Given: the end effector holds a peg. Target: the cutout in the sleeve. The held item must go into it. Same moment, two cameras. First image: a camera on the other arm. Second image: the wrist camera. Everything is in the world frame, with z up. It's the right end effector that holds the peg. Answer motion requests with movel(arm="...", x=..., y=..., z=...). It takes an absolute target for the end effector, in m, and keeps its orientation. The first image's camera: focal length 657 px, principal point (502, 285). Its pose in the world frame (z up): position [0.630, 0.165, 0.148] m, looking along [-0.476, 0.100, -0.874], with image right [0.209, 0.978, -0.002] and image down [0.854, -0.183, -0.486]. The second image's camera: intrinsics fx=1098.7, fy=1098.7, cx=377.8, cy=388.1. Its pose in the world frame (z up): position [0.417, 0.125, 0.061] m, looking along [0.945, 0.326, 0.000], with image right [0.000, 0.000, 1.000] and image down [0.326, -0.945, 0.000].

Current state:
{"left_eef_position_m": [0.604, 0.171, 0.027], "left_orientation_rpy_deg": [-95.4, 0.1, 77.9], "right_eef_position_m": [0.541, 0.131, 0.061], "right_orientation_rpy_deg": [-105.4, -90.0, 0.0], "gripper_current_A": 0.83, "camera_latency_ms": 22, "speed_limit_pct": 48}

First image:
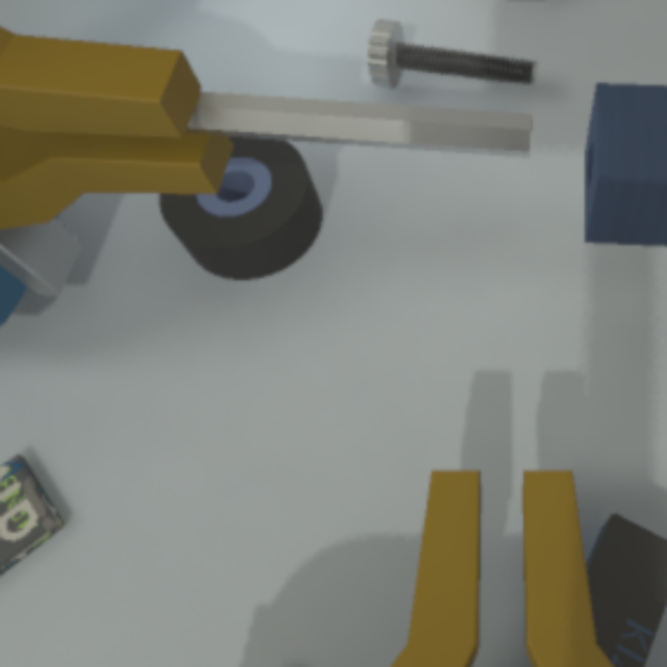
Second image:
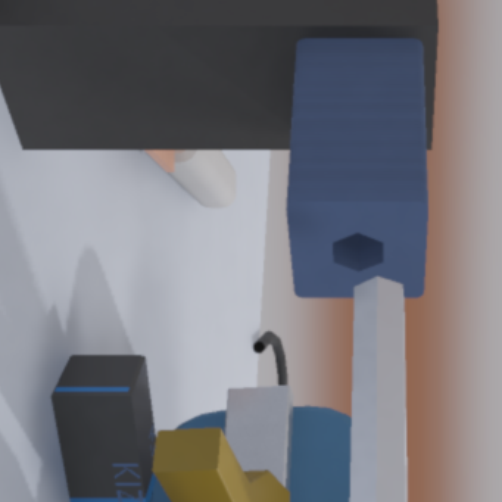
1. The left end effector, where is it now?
[0.604, 0.171, 0.027]
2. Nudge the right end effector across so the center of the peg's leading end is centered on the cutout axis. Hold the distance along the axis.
movel(arm="right", x=0.544, y=0.130, z=0.058)
